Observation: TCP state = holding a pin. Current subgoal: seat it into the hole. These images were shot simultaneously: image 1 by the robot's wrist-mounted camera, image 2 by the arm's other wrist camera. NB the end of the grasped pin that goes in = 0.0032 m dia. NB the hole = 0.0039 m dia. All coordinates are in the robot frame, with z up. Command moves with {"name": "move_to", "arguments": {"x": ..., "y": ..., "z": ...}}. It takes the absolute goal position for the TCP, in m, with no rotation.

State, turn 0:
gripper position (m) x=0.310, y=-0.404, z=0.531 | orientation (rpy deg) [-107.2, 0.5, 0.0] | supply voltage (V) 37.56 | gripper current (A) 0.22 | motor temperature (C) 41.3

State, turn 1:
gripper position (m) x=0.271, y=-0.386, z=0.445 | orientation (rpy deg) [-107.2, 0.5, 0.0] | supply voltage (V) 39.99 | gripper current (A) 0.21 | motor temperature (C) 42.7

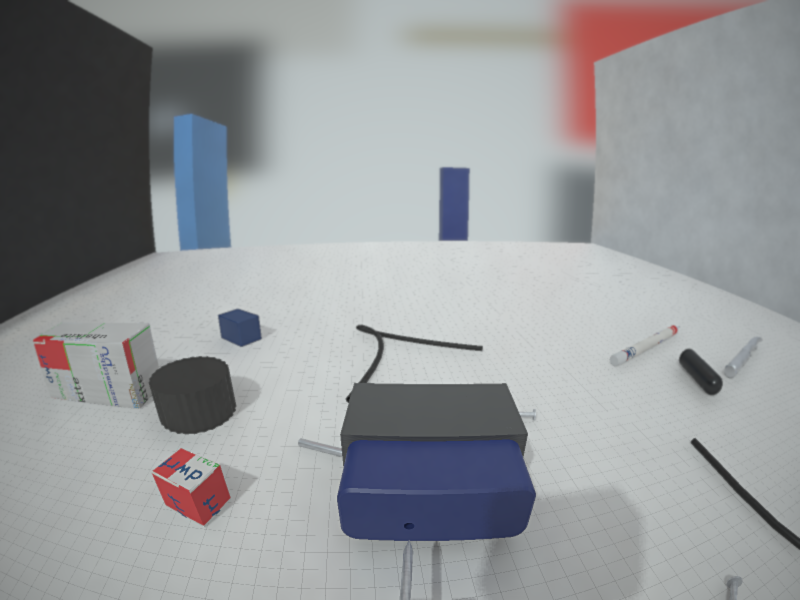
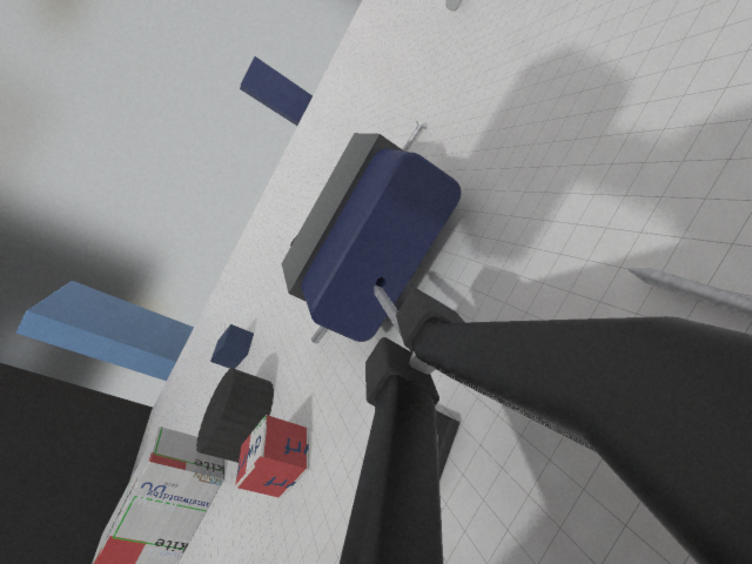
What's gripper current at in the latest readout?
0.21 A
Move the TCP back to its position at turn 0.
{"name": "move_to", "arguments": {"x": 0.310, "y": -0.404, "z": 0.531}}
